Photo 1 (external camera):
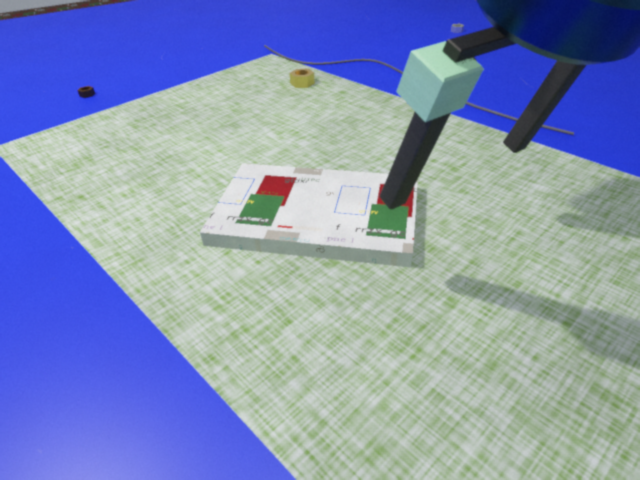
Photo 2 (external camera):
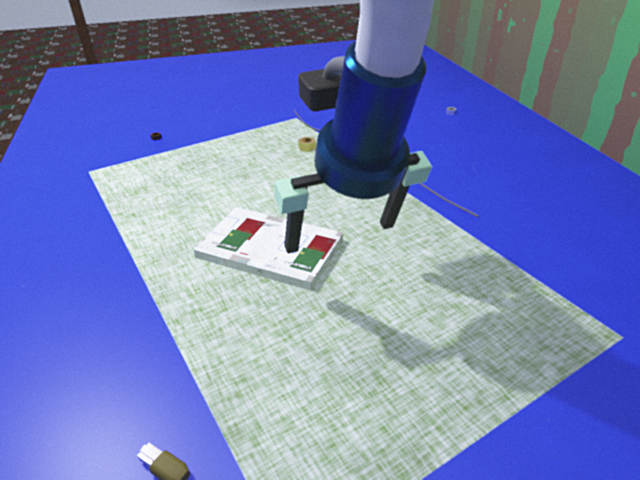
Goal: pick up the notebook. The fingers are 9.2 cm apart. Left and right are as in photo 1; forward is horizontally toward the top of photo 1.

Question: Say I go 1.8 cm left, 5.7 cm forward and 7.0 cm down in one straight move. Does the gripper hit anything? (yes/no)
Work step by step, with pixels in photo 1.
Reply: Path of the gripper's tip: [457, 171] to [405, 210]
Height above the table: 6.0 cm to -1.1 cm
After 5.9 cm, a finger hits the notebook at [364, 232].
Answer: yes
